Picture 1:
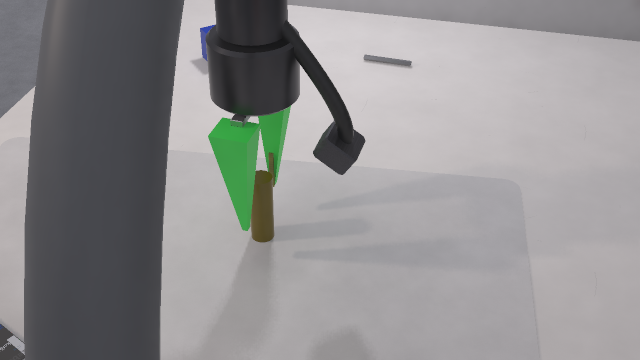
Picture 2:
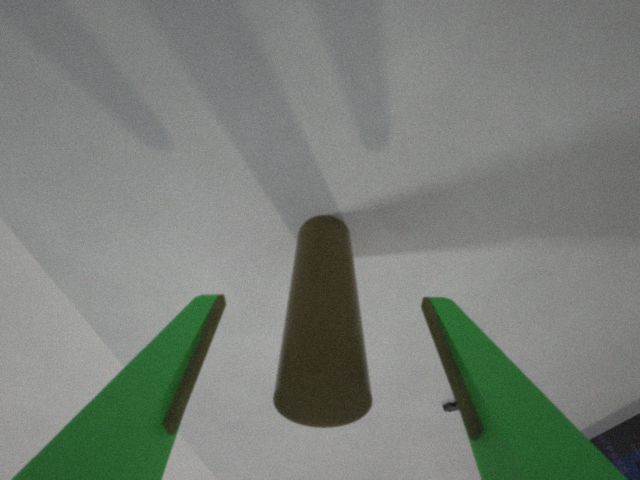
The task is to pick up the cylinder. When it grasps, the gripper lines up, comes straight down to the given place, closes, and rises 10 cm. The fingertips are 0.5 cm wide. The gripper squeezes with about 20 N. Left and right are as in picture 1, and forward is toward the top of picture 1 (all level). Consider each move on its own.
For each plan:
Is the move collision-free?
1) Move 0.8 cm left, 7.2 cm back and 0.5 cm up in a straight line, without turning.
No
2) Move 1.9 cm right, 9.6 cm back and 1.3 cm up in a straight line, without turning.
No
